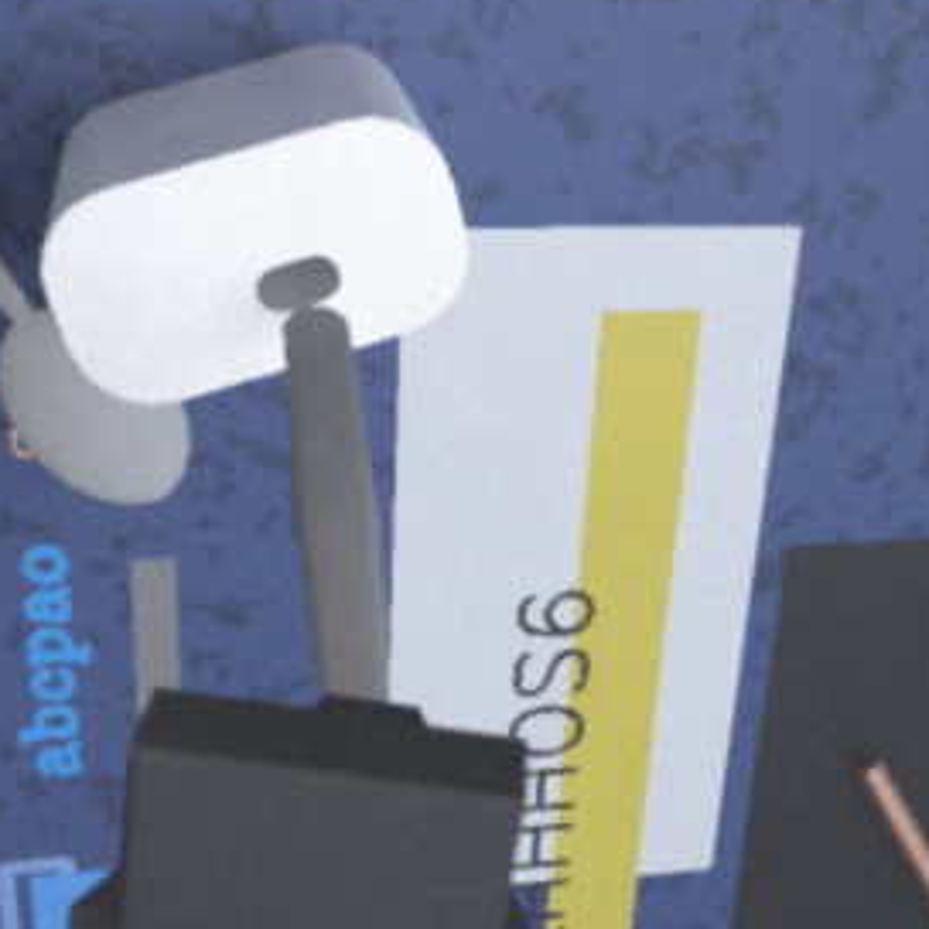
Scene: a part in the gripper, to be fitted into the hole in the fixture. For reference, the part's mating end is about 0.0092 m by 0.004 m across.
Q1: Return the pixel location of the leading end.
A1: [314, 313]
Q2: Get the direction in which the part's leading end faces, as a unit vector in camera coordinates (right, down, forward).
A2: [-0.17, -0.50, 0.85]
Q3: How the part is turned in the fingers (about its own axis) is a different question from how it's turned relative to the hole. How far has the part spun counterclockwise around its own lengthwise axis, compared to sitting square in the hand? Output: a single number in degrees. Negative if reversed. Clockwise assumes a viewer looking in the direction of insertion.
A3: 8
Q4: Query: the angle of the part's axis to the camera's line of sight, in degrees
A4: 27°
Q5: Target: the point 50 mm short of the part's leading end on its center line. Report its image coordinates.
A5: [336, 514]
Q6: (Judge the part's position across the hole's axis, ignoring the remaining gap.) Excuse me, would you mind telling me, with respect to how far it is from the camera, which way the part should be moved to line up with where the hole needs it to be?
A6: Nearer the camera
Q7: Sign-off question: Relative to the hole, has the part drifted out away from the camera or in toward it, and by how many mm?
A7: Out away from the camera, 2.1 mm
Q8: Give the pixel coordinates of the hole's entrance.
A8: [298, 284]
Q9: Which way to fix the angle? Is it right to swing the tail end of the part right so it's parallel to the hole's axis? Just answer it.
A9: Yes
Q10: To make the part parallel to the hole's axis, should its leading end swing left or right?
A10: Left
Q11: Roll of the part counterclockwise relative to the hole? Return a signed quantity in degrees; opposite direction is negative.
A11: -15
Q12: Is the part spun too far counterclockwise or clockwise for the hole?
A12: Clockwise
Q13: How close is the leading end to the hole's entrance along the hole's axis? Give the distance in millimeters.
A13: 7.2 mm
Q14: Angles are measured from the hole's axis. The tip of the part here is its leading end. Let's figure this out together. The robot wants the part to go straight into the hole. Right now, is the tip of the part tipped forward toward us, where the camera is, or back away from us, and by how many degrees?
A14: Forward toward us, 5 degrees.
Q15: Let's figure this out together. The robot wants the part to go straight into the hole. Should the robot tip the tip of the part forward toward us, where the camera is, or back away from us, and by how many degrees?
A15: Back away from us, 5 degrees.
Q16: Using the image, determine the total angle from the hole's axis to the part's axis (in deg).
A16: 6°
